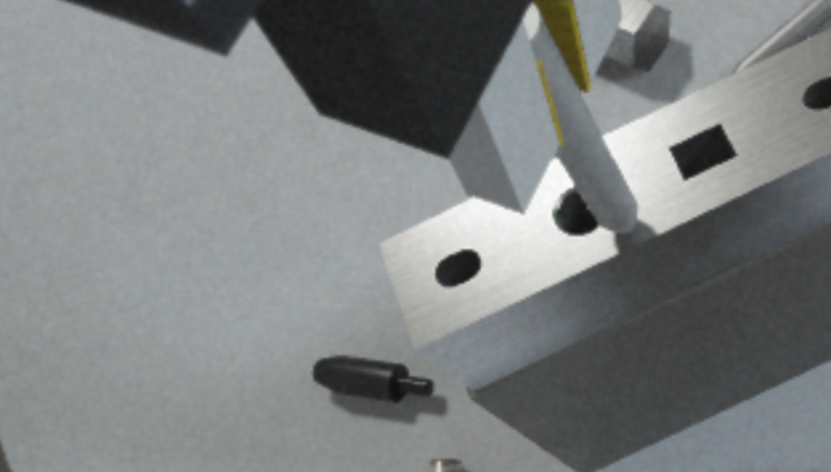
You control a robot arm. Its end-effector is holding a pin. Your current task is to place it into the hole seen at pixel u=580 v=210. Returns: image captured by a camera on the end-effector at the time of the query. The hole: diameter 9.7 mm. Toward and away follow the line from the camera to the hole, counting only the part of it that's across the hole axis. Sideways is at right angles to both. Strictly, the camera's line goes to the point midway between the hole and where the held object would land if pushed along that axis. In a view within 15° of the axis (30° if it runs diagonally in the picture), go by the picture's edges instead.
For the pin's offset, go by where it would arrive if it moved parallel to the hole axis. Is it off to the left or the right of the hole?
right

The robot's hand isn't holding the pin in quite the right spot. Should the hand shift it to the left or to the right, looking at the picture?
It should shift it to the left.

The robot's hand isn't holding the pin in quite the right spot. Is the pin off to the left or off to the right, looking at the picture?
It's off to the right.

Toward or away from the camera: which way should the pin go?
Away from the camera

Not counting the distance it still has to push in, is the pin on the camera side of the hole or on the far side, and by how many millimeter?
On the camera side, 7.4 mm.

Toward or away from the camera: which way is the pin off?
Toward the camera
